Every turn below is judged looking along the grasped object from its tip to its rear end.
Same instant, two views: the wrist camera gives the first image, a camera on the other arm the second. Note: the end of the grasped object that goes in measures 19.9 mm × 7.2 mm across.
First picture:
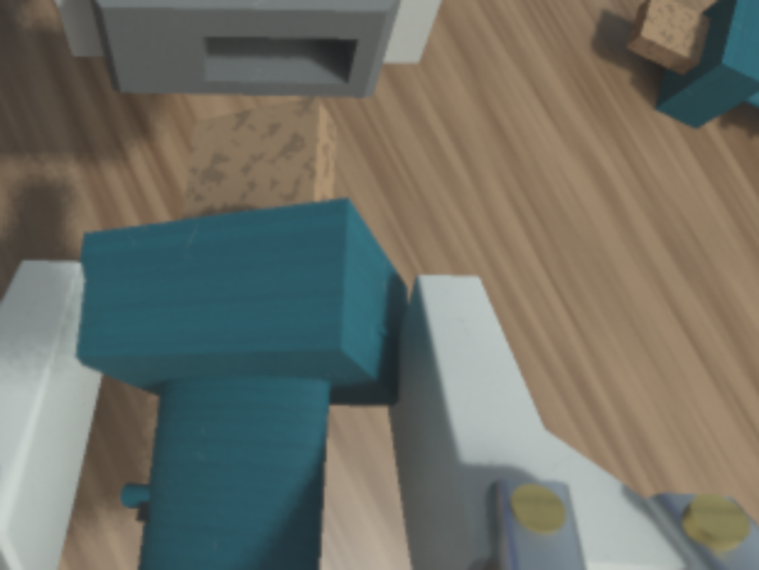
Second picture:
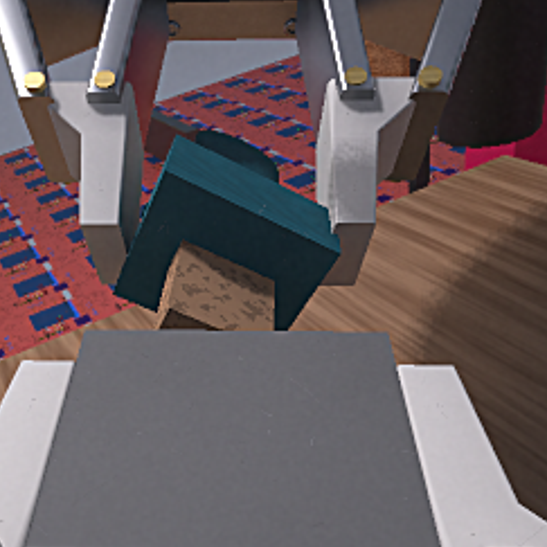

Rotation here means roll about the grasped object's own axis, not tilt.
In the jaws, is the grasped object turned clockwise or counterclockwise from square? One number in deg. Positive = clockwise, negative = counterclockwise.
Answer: 26
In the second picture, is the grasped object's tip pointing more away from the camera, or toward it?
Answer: Toward
